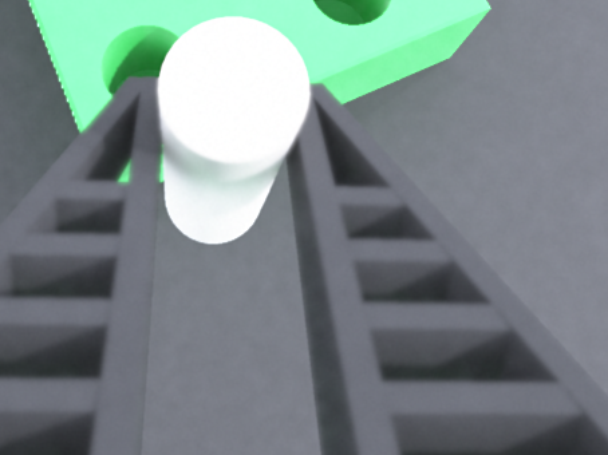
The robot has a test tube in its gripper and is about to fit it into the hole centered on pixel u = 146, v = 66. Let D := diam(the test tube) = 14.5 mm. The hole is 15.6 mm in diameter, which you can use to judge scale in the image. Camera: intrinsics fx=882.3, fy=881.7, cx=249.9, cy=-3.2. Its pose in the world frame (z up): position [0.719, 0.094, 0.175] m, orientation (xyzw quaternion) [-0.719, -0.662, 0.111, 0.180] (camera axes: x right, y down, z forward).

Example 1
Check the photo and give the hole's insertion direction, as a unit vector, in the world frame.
[0.00, 0.00, -1.00]

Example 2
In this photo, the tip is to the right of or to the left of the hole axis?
right

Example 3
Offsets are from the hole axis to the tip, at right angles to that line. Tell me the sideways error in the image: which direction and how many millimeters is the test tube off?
Right, 11.5 mm

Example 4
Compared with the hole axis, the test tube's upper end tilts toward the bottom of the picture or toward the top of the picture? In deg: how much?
0°

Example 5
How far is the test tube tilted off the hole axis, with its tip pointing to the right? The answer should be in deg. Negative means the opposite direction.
0

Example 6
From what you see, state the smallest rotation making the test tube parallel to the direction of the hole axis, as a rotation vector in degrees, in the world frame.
[0, 0, 0]

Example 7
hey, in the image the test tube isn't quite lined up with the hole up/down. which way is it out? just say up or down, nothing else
down

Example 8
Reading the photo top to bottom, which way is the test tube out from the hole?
Toward the bottom

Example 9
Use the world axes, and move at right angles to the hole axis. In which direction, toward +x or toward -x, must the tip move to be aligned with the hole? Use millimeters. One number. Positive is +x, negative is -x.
-25.2

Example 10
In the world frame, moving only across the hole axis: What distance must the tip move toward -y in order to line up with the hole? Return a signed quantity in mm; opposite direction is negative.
9.0
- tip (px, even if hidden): (213, 195)
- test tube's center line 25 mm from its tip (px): (221, 155)
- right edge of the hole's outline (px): (192, 68)
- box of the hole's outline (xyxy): [101, 25, 192, 110]
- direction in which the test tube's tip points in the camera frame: [-0.08, 0.41, 0.91]
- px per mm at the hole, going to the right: 5.8
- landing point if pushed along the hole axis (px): (210, 209)
